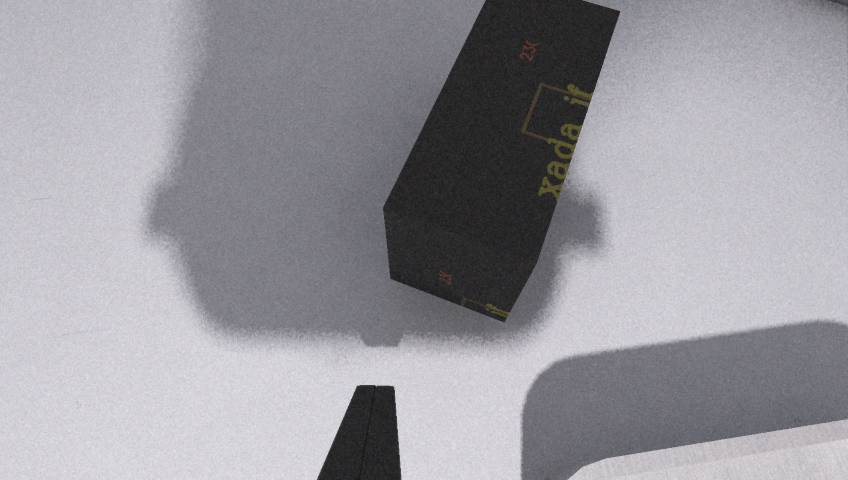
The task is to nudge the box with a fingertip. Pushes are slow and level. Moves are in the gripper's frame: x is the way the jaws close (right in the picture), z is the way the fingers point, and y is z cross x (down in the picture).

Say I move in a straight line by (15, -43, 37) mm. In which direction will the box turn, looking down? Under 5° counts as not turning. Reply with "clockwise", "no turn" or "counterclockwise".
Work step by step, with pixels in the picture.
The push goes from (376, 397) to (436, 212).
In the picture, it goes mostly up.
The center of mass is at (500, 150). Projected to the push's height, it's at (499, 155).
The push's line passes left of the center of mass.
Pushing up, left of the center of mass, turns it clockwise.
Answer: clockwise

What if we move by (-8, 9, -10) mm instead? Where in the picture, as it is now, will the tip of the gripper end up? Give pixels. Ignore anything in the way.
(340, 449)

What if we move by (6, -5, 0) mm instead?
(399, 380)

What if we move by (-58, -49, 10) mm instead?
(155, 203)

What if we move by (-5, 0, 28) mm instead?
(366, 349)
